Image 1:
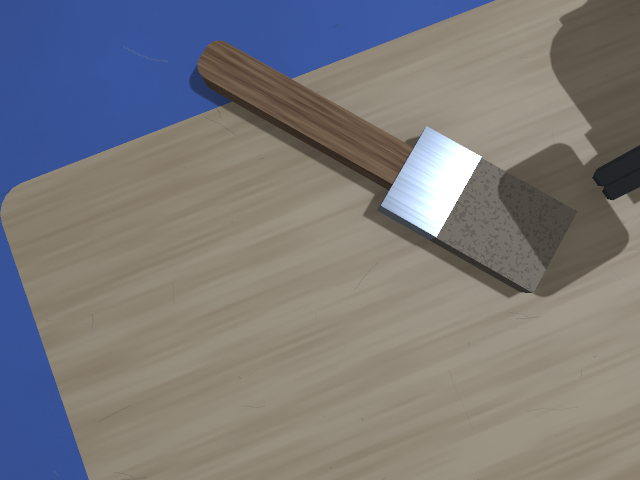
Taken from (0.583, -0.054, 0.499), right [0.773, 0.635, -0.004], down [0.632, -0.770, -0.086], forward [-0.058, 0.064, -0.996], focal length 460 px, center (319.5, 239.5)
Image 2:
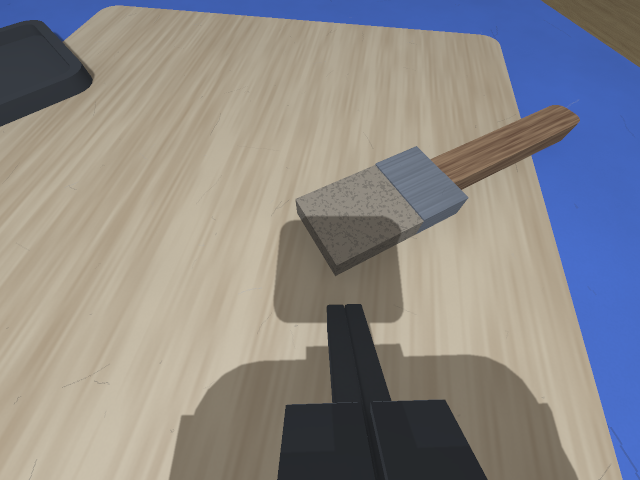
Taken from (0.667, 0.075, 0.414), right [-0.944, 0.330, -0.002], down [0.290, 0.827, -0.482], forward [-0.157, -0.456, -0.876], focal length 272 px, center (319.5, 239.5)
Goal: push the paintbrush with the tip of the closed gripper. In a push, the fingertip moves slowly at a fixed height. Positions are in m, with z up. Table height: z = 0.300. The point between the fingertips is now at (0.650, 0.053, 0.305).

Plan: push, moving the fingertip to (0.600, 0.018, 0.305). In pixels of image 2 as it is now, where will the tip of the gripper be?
(414, 211)

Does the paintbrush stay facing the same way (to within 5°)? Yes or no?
No
